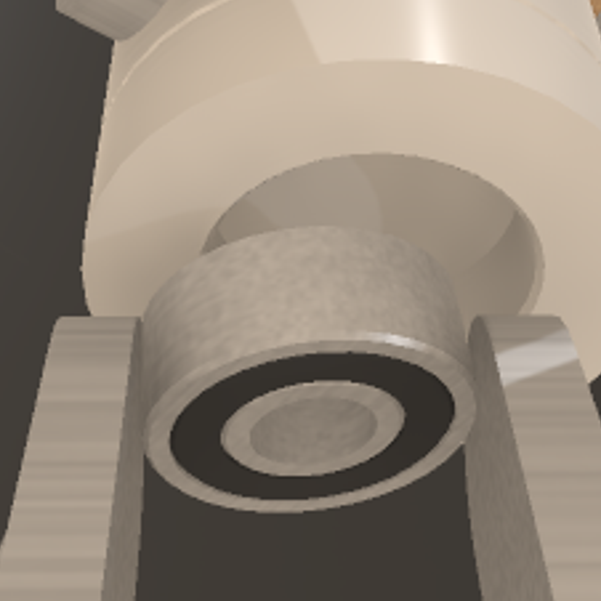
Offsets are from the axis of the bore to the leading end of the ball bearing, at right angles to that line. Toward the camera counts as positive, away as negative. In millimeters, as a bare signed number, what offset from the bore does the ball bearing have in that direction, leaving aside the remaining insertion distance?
-2
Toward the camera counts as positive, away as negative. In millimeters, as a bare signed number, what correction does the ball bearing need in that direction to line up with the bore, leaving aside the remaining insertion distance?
2
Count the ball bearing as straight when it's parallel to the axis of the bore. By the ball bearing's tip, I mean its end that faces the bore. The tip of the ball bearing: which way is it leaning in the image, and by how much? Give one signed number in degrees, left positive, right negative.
5.4°
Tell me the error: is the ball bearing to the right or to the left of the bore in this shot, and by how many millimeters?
To the left, 4 millimeters
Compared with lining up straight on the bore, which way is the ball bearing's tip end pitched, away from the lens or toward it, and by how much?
Toward the lens, 7.1°
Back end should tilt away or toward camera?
toward
